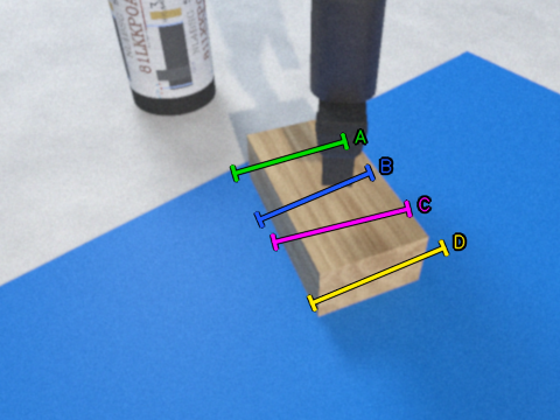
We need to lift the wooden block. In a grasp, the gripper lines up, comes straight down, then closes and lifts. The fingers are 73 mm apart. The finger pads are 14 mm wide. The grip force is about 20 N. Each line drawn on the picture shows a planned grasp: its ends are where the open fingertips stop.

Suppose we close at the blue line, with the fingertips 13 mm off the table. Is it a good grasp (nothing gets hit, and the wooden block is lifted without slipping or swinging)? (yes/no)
yes
